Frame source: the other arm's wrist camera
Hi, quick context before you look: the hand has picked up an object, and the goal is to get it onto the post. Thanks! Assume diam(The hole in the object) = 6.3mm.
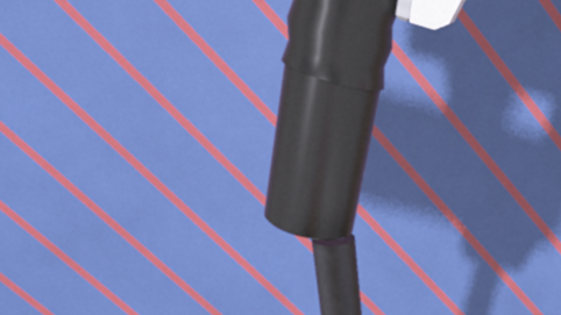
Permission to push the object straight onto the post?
Not yet. Swing the object's rear end 14.6° to the left, pivoting on its leading end. Move the object 2.8 mm to the right and 7.4 mm further from the camera. Then guide it straight on.
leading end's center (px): [309, 223]
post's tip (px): [333, 238]
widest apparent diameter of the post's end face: 44 px
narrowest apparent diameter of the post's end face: 16 px
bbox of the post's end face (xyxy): [311, 230, 355, 246]
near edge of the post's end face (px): [334, 246]
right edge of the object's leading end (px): [352, 230]
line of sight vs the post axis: 68.3°
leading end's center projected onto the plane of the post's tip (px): [313, 260]
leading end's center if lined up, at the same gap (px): [329, 203]
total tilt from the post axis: 14.7°
